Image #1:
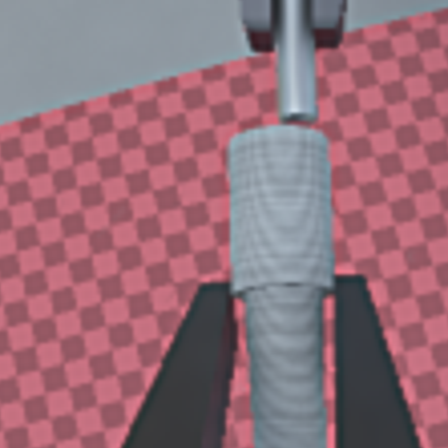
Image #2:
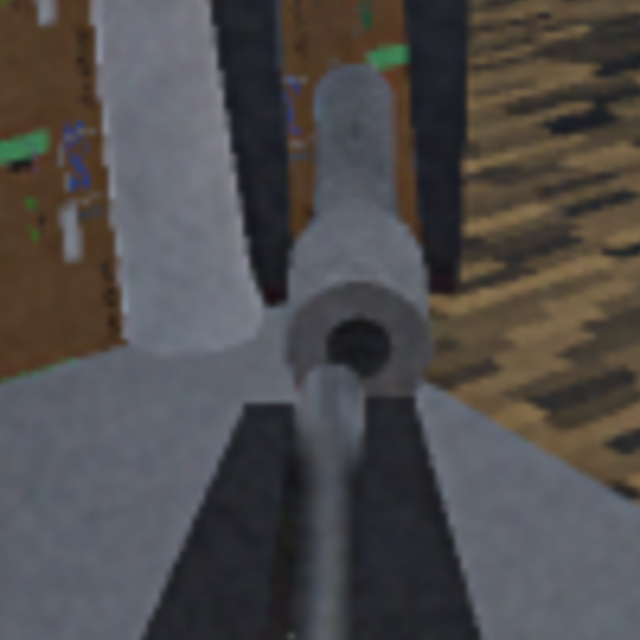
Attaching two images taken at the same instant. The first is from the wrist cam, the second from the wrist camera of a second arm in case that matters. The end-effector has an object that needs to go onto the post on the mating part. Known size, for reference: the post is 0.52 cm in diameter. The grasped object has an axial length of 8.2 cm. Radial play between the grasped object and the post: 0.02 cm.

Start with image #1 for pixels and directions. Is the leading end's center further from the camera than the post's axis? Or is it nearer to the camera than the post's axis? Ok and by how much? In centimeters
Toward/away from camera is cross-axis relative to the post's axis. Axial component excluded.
Nearer, 0.21 cm
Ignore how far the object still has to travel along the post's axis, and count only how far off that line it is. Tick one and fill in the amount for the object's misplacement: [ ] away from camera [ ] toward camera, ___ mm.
Toward camera, 2.1 mm
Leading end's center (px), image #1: (278, 141)
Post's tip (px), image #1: (298, 125)
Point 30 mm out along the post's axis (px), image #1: (307, 358)
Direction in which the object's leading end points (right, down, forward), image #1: [-0.05, -0.98, 0.20]
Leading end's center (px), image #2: (358, 349)
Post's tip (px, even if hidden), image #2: (331, 389)
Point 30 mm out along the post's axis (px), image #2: (333, 268)
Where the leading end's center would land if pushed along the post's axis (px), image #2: (358, 361)
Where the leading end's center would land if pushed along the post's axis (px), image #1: (277, 120)
